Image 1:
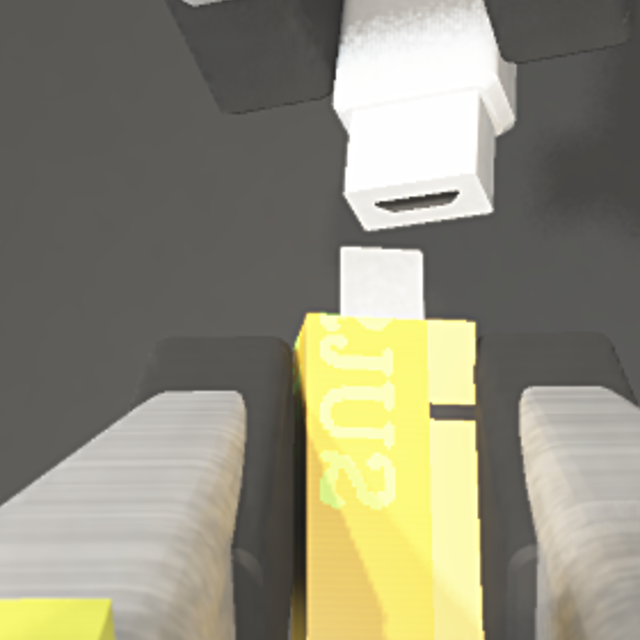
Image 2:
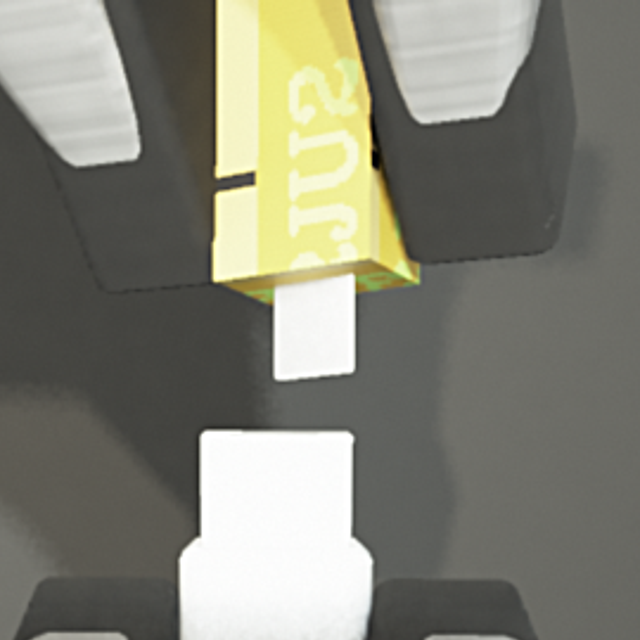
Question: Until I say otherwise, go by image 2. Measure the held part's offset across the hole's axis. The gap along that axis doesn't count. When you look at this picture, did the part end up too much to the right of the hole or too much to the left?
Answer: right
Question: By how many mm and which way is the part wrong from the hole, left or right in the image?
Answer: 3 mm right
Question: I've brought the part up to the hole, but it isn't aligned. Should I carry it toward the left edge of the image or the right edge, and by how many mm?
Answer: The left edge, 3 mm
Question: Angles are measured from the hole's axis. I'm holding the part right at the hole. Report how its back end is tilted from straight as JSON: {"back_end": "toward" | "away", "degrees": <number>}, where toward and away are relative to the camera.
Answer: {"back_end": "away", "degrees": 13}
